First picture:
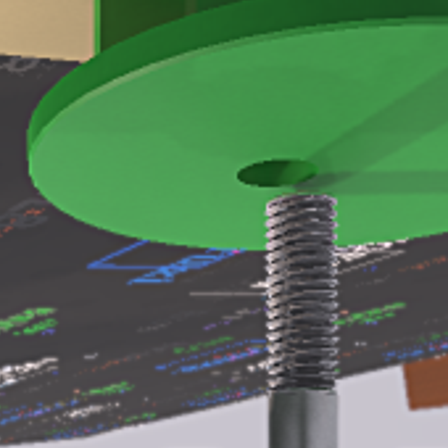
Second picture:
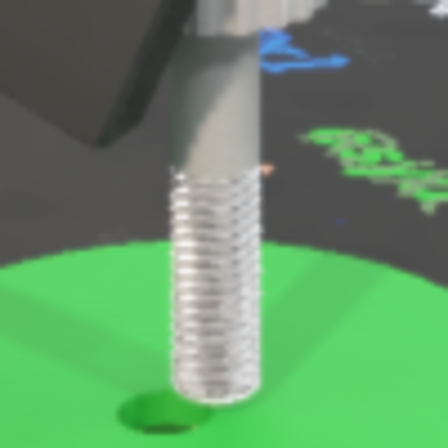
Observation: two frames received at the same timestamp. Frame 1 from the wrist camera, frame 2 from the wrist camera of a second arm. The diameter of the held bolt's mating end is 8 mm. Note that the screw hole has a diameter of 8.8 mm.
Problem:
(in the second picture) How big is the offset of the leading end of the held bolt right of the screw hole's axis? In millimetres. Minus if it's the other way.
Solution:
4.7

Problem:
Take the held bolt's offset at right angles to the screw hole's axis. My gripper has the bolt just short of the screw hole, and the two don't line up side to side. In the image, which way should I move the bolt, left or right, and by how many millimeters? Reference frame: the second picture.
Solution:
Left, 4.7 mm

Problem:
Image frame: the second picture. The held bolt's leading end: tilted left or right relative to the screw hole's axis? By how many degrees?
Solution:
left, 1.0 degrees

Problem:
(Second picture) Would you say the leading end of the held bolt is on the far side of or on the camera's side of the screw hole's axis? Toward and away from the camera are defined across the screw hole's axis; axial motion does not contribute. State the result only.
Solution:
far side

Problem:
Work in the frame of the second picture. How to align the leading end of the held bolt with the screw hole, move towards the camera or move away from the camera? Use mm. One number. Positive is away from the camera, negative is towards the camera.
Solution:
-1.3
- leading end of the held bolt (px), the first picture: (300, 201)
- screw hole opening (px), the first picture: (277, 173)
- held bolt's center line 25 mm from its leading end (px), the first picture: (302, 422)
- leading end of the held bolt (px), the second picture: (216, 385)
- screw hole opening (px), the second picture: (164, 412)
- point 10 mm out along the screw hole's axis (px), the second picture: (161, 312)
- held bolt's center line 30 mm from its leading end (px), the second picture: (215, 73)
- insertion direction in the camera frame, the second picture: [0.06, 0.86, 0.51]
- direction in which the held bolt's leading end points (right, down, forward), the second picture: [0.04, 0.86, 0.51]
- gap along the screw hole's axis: 1.9 mm
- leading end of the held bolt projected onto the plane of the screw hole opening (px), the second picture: (217, 404)
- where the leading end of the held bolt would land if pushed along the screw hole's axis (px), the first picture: (300, 184)
